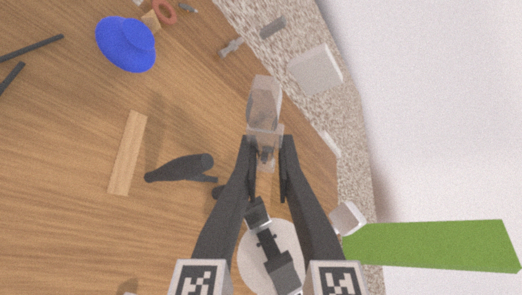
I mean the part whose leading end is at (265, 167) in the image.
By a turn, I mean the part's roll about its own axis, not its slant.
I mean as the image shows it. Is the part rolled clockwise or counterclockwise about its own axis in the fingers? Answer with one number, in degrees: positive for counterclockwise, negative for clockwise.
-10
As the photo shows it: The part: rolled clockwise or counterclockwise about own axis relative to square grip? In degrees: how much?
clockwise, 10 degrees
